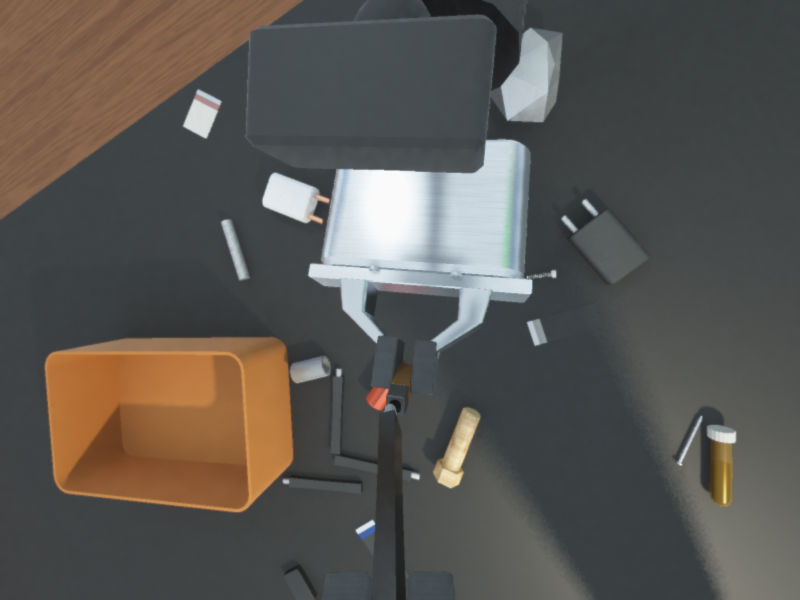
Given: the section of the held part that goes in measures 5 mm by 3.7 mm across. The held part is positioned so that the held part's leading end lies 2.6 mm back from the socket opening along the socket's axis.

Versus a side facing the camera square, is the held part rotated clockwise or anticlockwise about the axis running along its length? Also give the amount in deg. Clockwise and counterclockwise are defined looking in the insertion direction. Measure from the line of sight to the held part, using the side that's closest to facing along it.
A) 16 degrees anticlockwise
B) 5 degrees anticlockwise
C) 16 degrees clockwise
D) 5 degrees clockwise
A
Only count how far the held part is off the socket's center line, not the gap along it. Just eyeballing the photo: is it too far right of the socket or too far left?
It's too far left.
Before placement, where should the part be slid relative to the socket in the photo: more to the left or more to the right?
It should be slid more to the right.
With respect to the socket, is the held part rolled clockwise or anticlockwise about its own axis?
Anticlockwise
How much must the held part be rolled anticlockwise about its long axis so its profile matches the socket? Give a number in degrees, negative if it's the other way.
-16
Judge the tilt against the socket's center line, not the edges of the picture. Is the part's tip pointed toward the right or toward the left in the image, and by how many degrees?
Toward the left, 13°
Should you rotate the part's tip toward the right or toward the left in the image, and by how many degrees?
Toward the right, 13°
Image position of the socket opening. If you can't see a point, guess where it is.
(395, 406)
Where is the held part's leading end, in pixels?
(390, 409)
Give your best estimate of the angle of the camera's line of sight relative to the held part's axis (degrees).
37 degrees
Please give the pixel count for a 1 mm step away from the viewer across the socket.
2.3
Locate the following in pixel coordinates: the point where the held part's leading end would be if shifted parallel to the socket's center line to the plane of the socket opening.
(392, 405)
